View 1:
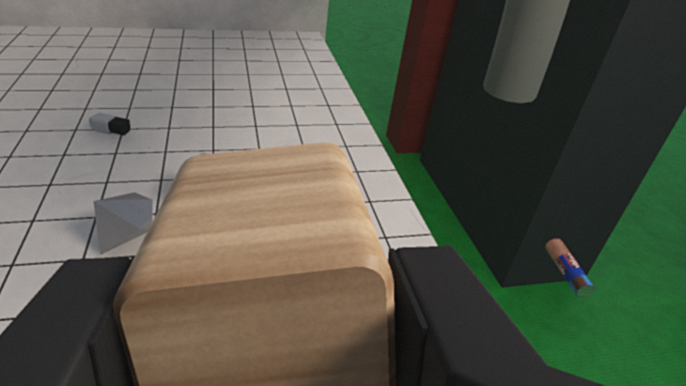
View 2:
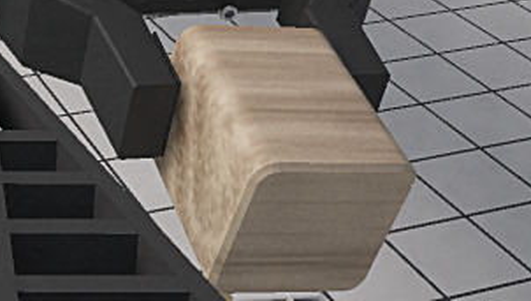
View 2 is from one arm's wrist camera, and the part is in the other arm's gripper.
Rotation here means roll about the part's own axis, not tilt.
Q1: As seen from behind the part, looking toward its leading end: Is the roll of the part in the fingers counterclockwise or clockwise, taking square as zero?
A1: Counterclockwise
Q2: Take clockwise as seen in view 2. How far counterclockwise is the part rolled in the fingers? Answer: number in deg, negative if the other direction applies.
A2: -5
